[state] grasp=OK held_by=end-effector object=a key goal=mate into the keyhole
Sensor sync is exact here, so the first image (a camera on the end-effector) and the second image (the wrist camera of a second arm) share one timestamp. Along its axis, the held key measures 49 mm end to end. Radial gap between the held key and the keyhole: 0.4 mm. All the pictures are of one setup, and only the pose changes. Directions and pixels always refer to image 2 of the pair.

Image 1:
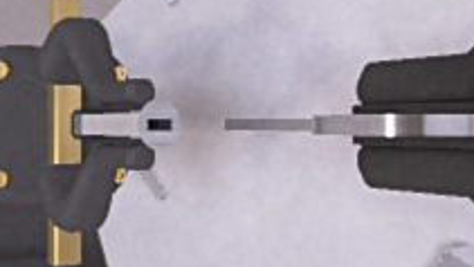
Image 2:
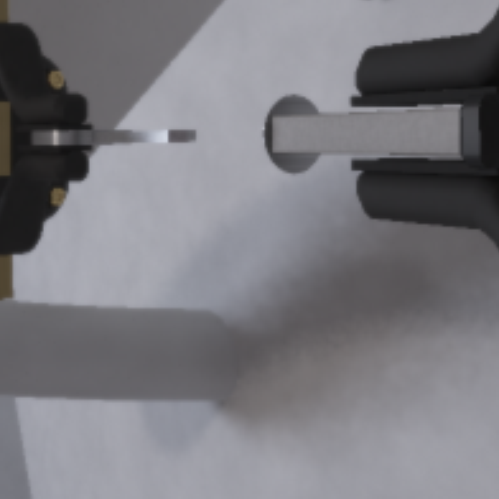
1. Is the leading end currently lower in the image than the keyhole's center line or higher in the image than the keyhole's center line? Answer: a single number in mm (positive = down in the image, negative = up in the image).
0.0

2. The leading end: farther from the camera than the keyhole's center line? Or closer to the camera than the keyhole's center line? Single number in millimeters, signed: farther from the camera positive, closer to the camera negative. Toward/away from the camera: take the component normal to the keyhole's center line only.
0.0

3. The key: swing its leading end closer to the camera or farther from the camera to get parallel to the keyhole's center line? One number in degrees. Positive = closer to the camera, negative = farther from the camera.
0

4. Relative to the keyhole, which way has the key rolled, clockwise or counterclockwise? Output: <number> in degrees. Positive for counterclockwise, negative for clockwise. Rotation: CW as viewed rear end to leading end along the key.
0
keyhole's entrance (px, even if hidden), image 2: (294, 134)
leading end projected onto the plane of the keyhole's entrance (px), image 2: (294, 134)

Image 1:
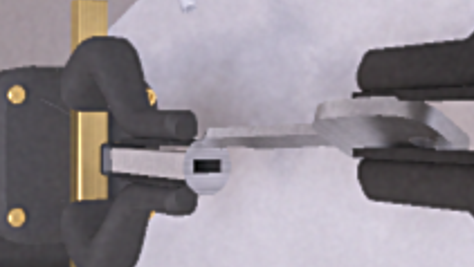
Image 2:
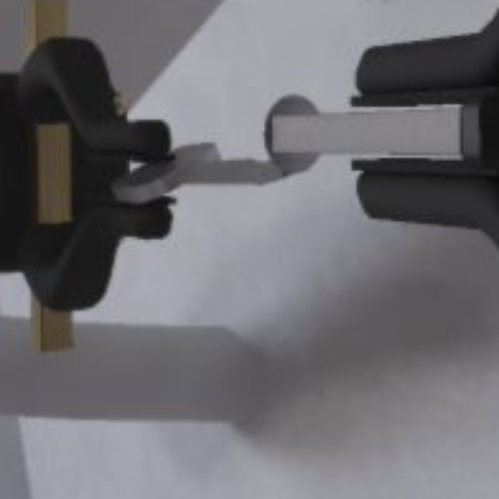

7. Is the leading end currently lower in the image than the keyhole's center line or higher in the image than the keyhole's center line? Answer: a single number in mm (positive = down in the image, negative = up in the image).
5.5

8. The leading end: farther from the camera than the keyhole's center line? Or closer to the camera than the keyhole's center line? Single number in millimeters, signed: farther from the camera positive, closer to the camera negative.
-0.8

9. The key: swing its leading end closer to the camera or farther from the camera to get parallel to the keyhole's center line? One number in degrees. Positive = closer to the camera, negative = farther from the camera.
-9

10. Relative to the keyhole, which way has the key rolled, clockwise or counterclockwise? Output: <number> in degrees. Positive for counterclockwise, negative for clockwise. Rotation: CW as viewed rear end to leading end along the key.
-26
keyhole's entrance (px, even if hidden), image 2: (294, 134)
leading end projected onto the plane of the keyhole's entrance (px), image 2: (290, 169)

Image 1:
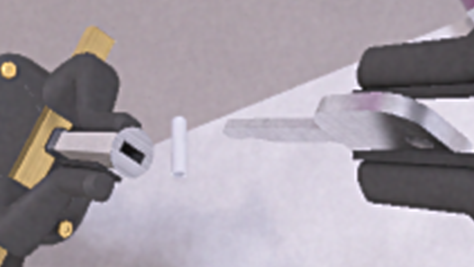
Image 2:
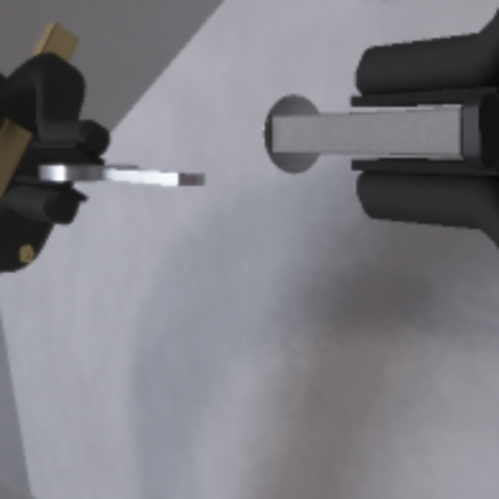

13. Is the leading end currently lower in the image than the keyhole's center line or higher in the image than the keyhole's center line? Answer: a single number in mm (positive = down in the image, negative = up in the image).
8.1

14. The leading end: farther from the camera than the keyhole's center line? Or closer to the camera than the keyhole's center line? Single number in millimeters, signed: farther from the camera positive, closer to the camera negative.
3.3

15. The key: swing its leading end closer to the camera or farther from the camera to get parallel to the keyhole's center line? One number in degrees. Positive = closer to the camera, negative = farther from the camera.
1

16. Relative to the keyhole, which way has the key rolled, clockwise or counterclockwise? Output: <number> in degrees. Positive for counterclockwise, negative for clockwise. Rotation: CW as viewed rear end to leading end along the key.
1
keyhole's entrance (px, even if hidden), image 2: (294, 134)
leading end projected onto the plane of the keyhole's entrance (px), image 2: (309, 186)
